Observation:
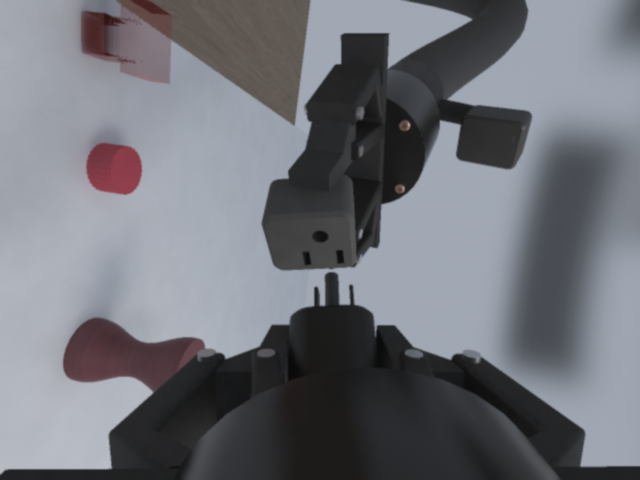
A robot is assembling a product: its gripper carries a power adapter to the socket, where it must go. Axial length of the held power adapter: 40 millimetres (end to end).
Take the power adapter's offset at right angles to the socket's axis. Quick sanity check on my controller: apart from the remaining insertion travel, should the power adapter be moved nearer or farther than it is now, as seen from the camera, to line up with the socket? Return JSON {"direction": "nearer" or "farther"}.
{"direction": "nearer"}
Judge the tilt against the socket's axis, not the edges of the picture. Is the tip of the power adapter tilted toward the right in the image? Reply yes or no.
no
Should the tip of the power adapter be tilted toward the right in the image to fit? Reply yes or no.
yes
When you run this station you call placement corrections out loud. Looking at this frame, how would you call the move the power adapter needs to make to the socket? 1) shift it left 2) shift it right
1
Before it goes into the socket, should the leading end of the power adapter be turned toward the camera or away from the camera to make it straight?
away
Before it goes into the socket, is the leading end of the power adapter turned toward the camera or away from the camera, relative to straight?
toward
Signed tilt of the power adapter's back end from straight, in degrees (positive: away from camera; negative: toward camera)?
+11°
